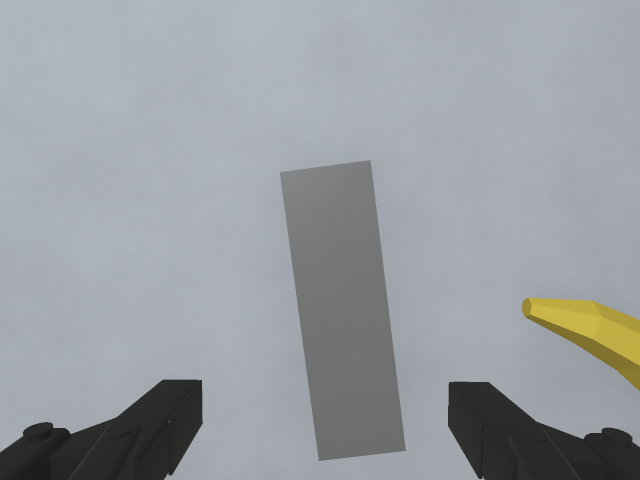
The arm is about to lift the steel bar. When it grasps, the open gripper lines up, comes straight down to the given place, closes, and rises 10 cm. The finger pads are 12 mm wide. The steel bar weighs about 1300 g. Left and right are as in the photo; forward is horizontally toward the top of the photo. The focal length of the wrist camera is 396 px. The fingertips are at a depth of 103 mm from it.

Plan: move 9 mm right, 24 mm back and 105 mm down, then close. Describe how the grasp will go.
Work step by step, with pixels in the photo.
Open fingertips: [282, 353] and [403, 354]
Their height above the table: 16 mm
Way in: clear.
The fingers overlap it by 9 mm from their tips.
Width at the pads: 46 mm
Once gripped, the pads press on it about 5° from head-on.
Weight: about 1300 g
Center of mass: [342, 308], 24 mm horizontally from the middle of where it's gripped
That's more twist than the pads can resist.
Answer: It swings in the fingers, since they grip too far from its center of mass.

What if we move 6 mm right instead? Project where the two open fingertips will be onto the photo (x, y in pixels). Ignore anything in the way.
[226, 401] and [472, 403]

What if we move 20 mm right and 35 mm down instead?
[291, 355] and [475, 356]

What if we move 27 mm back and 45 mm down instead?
[240, 415] and [410, 417]

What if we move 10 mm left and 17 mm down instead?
[188, 375] and [399, 376]

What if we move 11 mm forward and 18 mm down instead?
[220, 336] and [430, 338]
